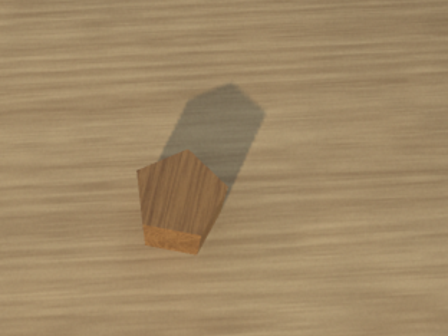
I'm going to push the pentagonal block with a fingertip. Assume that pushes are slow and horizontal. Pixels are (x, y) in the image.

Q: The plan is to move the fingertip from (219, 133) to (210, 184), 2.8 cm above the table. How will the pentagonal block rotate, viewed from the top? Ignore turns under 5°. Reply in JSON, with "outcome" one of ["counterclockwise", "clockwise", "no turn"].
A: {"outcome": "clockwise"}
